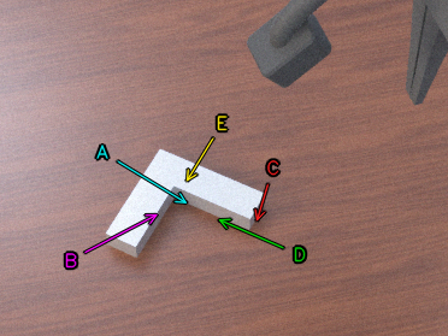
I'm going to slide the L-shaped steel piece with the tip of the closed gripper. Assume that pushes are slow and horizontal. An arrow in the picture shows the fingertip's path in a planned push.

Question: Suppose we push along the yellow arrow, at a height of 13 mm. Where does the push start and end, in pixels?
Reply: From (213, 138) to (187, 180)

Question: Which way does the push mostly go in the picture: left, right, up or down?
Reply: down

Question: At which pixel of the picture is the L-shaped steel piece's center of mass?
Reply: (179, 199)

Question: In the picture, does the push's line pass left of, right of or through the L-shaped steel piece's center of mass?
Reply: Through it

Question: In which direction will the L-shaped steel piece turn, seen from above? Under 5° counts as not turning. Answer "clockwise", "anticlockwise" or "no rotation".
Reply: no rotation
